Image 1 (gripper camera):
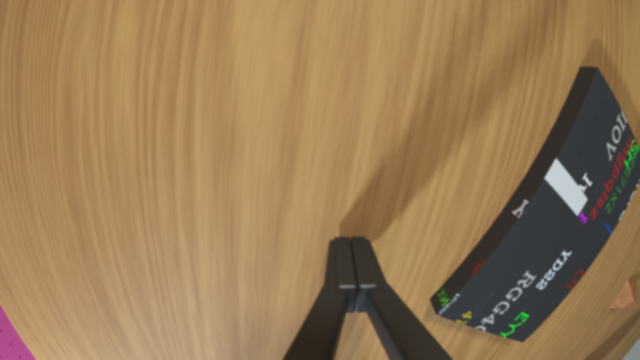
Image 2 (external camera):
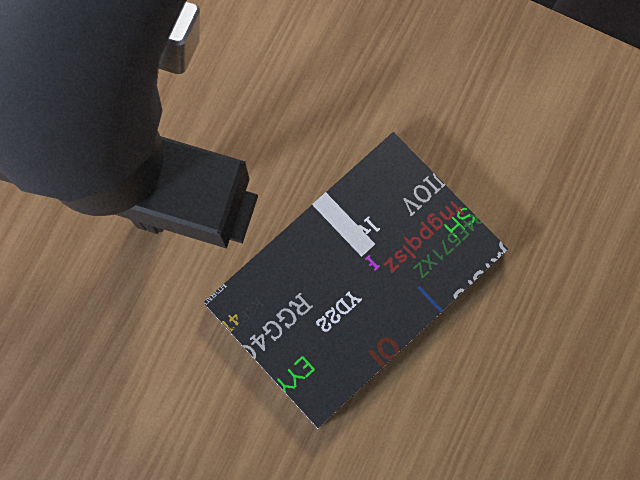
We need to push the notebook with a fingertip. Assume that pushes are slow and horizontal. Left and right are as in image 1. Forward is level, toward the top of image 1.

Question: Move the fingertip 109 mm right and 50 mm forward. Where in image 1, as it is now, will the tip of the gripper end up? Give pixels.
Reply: (575, 140)

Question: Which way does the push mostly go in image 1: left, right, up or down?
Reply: right

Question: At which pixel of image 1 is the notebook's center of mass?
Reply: (564, 229)

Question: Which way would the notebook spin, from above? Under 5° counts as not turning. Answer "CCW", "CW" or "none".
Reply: CW
